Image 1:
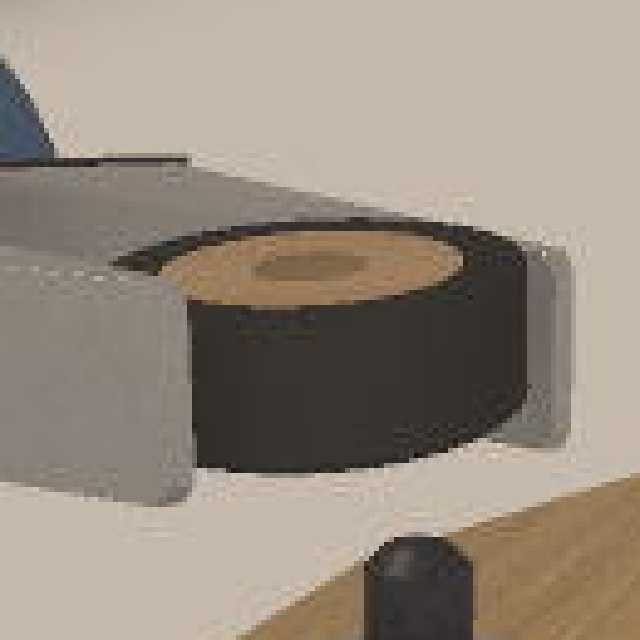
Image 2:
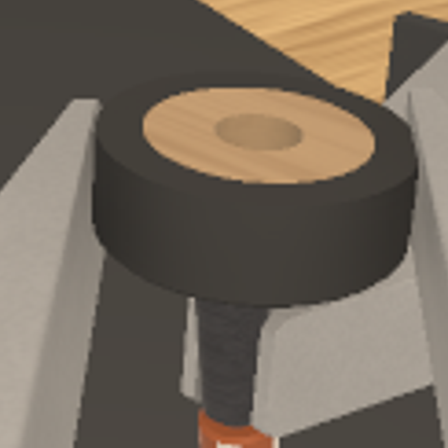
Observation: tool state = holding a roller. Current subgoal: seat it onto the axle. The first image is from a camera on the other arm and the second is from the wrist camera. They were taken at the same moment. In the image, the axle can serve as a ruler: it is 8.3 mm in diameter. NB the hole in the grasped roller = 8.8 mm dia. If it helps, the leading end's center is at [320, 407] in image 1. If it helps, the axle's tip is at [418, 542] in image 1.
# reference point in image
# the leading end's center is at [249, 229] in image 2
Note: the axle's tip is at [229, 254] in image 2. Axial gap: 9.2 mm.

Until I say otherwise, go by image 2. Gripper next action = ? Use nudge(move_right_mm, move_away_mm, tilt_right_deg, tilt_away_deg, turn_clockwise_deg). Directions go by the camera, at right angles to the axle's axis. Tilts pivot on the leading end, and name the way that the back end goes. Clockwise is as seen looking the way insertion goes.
nudge(-2.2, 9.4, -7, -5, 0)
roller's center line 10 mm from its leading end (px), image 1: [311, 276]
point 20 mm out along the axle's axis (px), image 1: [417, 269]
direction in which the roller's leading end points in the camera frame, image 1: [0.05, 0.89, 0.46]
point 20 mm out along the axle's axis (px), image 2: [221, 92]
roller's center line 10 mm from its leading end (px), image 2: [258, 139]
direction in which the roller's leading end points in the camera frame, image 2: [-0.08, 0.91, 0.40]
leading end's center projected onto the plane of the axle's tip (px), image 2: [252, 304]
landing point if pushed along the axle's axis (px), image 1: [322, 524]

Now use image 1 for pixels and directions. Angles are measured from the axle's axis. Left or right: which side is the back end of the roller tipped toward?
Left

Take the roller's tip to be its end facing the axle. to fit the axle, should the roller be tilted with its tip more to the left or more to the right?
left
